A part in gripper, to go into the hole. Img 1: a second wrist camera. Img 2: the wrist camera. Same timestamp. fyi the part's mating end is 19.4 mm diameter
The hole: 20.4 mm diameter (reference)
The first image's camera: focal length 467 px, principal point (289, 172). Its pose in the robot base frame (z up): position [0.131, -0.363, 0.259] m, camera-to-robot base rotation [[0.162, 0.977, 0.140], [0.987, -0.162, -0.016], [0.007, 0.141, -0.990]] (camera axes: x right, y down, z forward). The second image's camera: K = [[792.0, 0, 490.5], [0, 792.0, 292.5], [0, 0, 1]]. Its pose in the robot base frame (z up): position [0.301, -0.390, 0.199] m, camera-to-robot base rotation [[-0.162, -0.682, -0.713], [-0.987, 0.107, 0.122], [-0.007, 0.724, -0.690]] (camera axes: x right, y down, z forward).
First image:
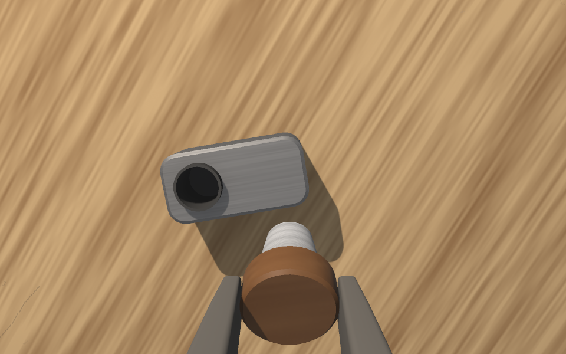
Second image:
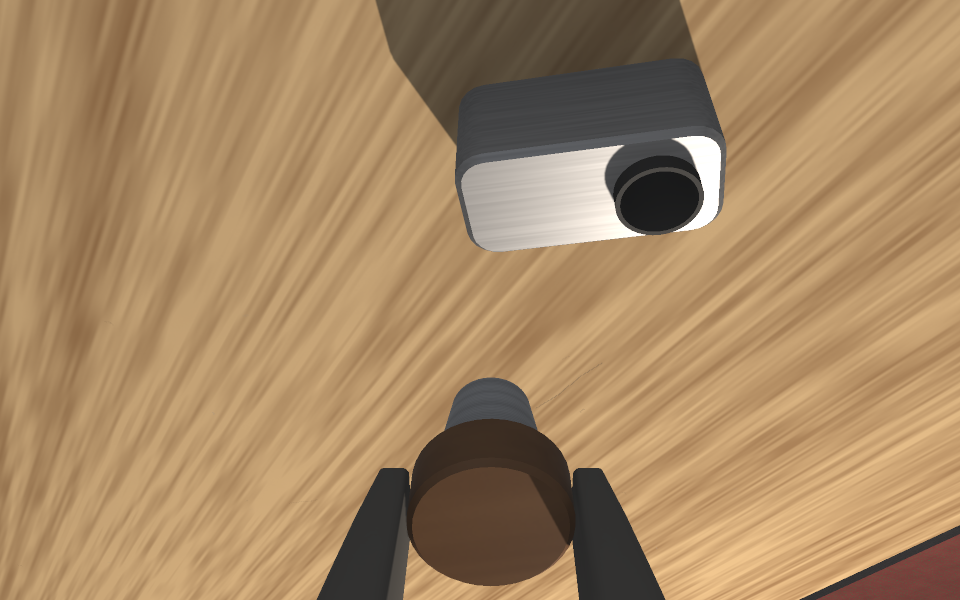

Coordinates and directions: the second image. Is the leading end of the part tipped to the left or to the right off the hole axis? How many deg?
3.4° left

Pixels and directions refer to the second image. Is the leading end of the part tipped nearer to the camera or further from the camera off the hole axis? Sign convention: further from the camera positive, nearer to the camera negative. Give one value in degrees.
18.8

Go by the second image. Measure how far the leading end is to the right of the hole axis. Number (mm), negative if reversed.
-42.0

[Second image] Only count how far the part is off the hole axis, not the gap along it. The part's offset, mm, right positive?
-42.0 mm

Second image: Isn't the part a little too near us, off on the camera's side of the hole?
Yes

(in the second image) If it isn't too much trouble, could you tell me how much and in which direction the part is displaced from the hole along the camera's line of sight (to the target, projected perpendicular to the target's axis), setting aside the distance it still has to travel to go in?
12.5 mm toward the camera
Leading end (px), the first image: (289, 241)
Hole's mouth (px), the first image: (197, 187)
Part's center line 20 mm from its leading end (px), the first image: (289, 281)
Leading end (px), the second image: (491, 410)
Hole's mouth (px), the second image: (659, 202)
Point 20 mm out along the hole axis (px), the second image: (670, 255)
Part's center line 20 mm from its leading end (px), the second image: (491, 478)
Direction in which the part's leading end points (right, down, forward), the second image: [0.00, -0.46, 0.89]
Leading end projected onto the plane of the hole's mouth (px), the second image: (492, 184)
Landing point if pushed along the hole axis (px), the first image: (288, 199)
